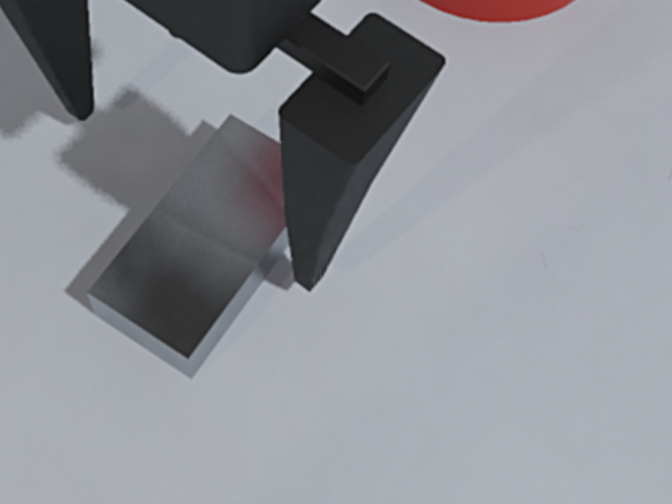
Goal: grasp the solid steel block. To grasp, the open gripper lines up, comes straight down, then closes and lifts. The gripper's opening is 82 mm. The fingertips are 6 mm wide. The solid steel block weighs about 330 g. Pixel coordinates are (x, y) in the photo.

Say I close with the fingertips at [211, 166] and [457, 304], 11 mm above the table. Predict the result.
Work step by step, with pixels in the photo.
Way in: a finger hits the solid steel block at [214, 149].
Answer: A finger hits the solid steel block on the way in.
